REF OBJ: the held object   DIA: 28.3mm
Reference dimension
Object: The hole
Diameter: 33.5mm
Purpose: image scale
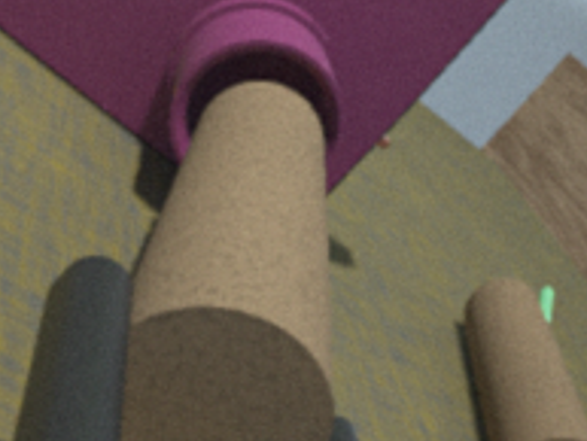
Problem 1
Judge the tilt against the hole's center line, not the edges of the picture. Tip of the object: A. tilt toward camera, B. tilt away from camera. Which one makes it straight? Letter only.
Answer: A
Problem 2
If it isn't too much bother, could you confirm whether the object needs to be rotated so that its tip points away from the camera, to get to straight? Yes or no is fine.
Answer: No
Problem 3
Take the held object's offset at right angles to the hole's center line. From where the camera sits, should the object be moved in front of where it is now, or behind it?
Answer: in front
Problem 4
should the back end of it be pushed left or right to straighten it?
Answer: right
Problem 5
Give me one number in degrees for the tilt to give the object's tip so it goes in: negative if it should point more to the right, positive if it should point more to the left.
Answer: +5°
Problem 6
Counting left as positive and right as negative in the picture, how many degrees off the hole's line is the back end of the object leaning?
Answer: 5°
